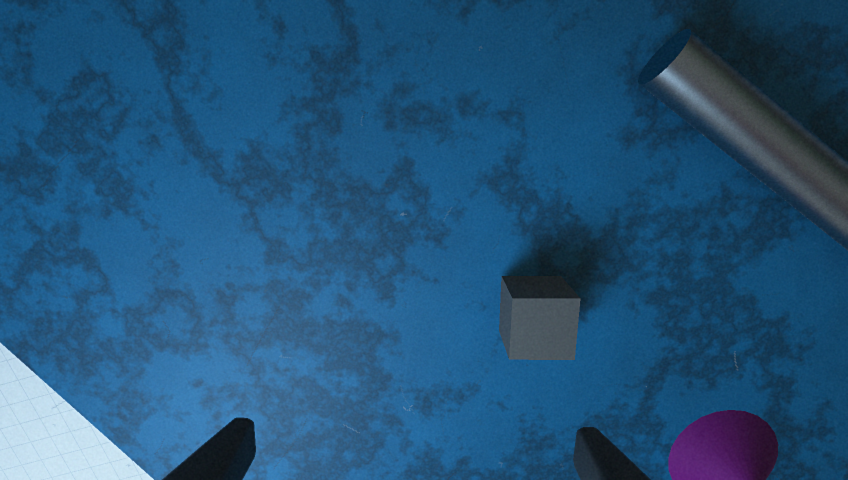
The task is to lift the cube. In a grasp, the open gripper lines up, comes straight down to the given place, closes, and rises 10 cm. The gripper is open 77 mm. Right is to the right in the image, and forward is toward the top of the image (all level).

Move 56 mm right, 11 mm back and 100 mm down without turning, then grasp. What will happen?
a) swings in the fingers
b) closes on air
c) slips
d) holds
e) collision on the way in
d

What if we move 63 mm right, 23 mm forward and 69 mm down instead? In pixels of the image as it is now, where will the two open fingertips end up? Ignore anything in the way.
(483, 261) and (690, 267)

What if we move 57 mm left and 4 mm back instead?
(22, 452) and (339, 460)

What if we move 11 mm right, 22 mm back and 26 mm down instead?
(326, 444) and (578, 451)

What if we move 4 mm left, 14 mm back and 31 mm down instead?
(281, 409) and (528, 415)

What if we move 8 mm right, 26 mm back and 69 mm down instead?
(342, 378) and (535, 384)

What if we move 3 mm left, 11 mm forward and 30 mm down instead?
(276, 336) and (535, 343)
